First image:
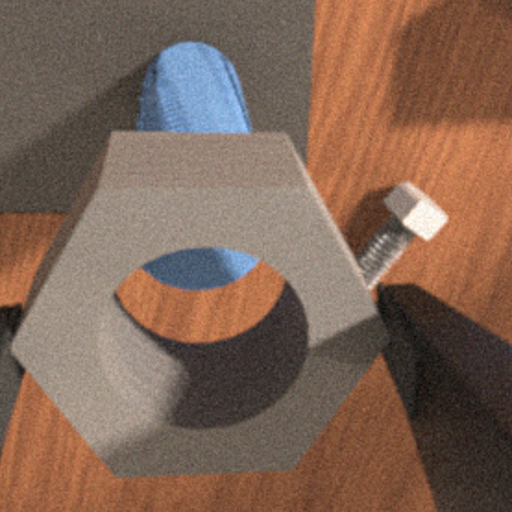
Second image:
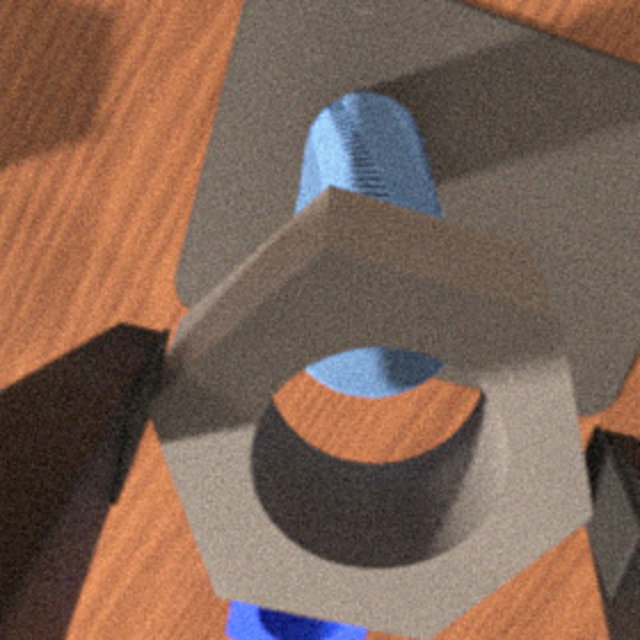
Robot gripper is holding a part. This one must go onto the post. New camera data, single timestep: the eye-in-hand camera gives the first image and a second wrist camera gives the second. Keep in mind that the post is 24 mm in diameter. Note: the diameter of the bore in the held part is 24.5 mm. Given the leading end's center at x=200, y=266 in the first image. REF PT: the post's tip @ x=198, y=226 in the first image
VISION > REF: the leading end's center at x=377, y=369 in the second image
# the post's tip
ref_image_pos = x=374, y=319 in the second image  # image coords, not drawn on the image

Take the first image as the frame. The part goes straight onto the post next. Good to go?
Yes. It's lined up and straight, so guide it straight on.
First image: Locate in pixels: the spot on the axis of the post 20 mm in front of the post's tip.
x=201, y=285
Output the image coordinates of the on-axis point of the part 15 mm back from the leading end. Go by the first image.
x=203, y=320
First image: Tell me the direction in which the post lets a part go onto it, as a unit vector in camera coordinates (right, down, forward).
[-0.10, -0.43, 0.90]
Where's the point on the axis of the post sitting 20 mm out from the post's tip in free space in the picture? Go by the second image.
x=378, y=392
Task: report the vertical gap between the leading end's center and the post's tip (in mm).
14.3 mm
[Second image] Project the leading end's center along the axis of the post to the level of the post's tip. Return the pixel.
x=374, y=319
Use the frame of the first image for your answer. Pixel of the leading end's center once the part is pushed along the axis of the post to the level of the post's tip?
x=198, y=225
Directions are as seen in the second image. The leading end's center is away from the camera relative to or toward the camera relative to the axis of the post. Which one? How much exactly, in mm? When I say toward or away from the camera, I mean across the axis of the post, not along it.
Away, 0.1 mm
